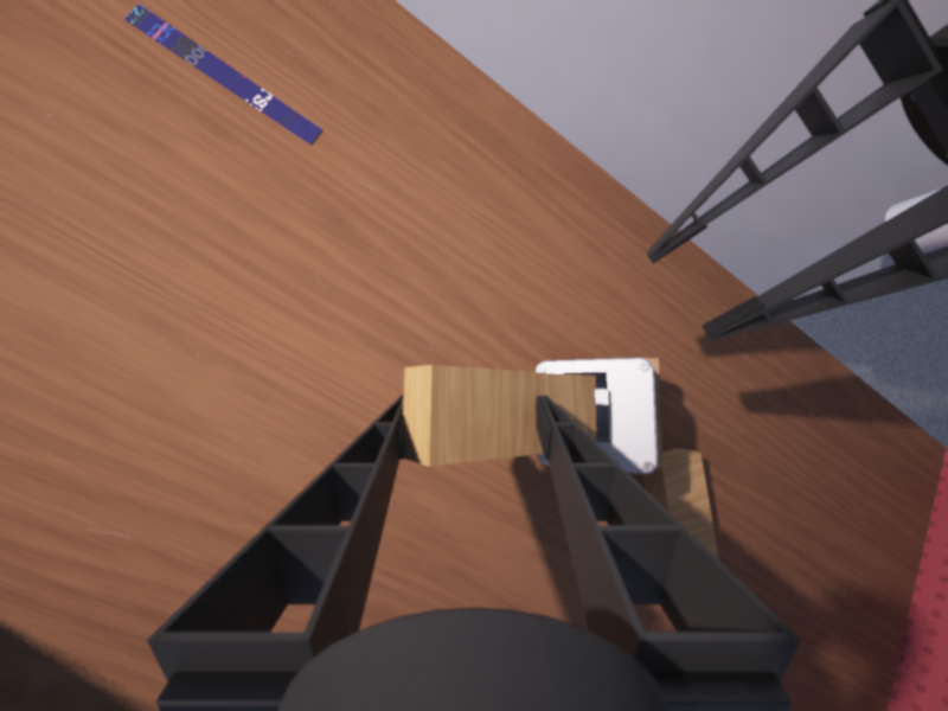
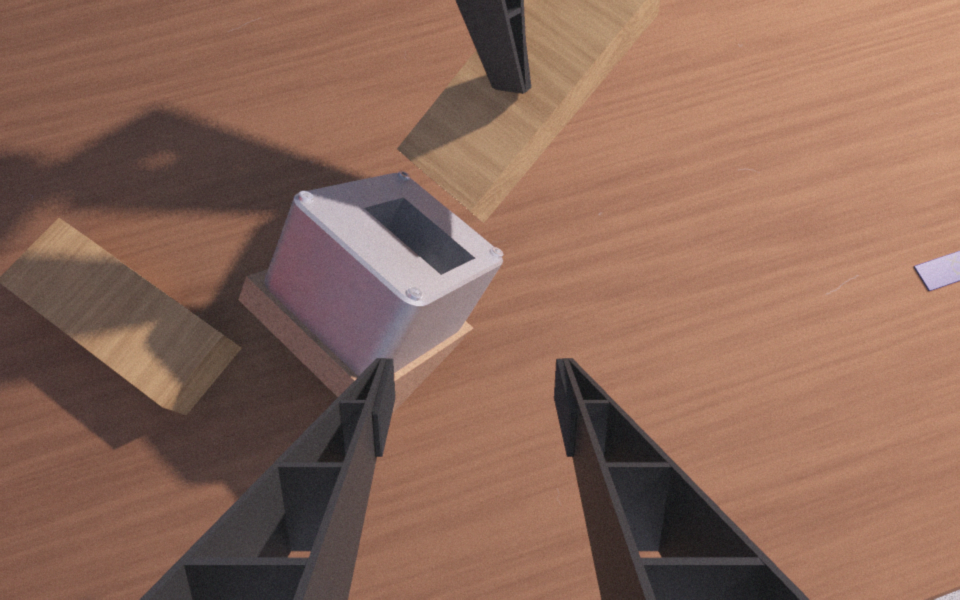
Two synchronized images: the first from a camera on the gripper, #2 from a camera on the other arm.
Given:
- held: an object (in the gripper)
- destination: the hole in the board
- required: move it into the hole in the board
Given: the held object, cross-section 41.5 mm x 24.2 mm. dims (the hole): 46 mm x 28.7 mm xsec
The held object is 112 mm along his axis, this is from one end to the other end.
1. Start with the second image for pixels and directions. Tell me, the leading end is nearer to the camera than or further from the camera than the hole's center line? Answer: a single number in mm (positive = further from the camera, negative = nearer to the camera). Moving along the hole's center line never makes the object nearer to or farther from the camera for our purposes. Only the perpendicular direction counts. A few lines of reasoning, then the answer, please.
Leading end at (441, 187), hole at (421, 233)
Gap along the axis ≈ 24.1 mm
Pushed straight in, it lands at (418, 231)
Its miss has a component of 0.8 px further from the camera
Scale that way ≈ 1.13 px/mm
Offset = 0.8 / 1.13 = 0.7 mm
Answer: 0.7

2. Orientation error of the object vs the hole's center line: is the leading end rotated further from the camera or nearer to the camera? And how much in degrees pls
25 deg nearer

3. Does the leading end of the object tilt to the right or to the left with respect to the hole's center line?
left

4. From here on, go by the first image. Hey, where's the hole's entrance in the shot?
(585, 406)

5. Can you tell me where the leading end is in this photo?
(579, 410)

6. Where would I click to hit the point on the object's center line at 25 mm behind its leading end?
(551, 410)

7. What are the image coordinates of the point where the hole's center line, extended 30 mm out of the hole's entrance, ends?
(577, 407)

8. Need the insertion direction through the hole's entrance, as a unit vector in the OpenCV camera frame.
[0.42, 0.08, 0.90]

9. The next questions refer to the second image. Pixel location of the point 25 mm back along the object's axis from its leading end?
(479, 140)

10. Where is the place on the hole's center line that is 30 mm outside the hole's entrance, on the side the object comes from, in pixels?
(450, 178)

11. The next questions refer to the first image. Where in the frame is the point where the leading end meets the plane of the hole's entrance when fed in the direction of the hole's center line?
(585, 408)

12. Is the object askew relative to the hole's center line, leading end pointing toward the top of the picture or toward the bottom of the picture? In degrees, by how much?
1 deg down
